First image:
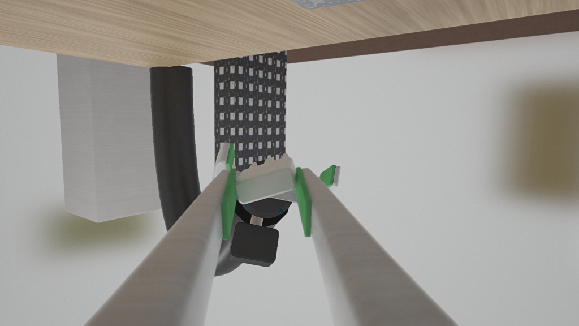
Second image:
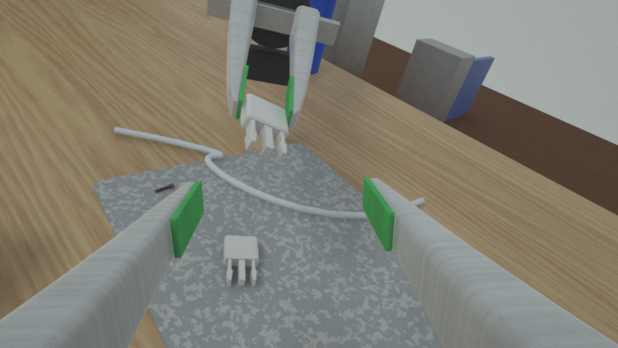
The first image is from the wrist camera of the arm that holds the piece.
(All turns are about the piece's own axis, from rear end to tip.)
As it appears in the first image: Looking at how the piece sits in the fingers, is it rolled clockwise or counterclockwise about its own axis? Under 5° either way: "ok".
Counterclockwise

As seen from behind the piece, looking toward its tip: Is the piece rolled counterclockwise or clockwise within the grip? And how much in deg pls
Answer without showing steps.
Counterclockwise, 17.0°

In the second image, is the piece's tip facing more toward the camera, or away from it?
Toward

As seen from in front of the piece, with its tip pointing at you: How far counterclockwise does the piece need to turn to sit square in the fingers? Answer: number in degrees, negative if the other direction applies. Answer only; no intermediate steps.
17.0

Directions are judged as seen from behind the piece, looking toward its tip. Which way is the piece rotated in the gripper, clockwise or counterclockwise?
Counterclockwise
